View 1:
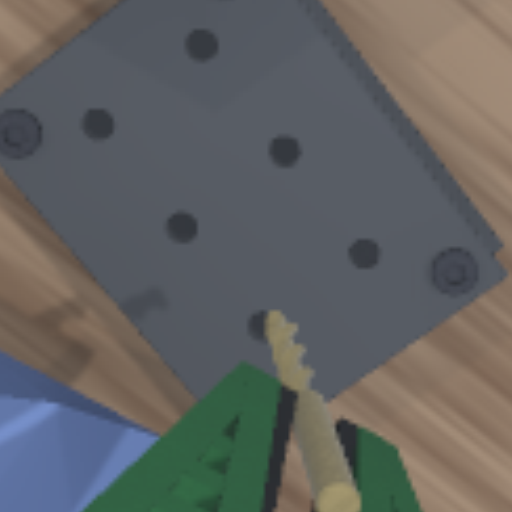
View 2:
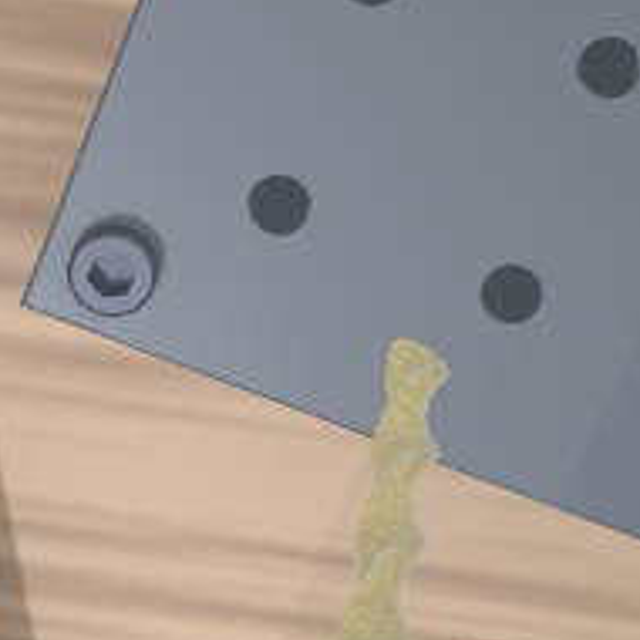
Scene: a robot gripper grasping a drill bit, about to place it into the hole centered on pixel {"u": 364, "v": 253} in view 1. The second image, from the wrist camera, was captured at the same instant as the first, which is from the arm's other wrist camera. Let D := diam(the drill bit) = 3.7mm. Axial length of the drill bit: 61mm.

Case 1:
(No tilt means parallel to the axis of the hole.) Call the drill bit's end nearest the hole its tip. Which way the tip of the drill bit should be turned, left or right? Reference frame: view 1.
It should be turned to the right.
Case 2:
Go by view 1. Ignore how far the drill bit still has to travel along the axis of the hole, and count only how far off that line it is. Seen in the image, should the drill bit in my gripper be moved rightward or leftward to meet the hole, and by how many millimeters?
Rightward, 9.2 mm
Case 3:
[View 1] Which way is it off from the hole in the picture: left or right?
Left
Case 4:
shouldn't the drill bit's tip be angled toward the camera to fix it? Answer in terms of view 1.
yes
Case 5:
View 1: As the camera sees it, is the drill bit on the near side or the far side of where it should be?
the near side
